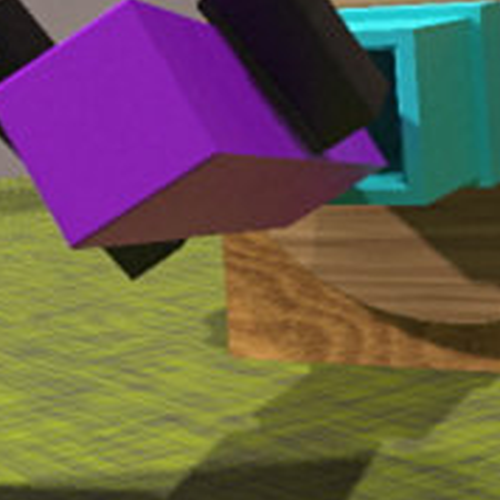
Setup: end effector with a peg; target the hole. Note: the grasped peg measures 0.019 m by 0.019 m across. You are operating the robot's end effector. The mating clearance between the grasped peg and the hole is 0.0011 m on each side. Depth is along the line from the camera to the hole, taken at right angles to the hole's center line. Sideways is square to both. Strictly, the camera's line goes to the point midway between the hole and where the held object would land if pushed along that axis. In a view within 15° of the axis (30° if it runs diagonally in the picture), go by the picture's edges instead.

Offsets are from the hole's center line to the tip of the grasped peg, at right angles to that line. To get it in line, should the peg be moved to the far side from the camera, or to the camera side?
To the camera side, 4.5 mm.
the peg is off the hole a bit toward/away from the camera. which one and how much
away, 4.5 mm
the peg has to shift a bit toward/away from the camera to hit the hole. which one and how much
toward, 4.5 mm
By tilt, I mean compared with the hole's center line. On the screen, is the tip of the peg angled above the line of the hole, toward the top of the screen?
No
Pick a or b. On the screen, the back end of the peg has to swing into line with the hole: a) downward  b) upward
a
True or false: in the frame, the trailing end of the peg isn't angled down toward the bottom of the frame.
True
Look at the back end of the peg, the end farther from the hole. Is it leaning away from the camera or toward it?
Toward it
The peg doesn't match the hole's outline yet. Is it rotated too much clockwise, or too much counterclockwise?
It's rotated too much counterclockwise.
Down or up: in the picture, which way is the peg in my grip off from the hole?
down
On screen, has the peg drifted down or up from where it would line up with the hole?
Down
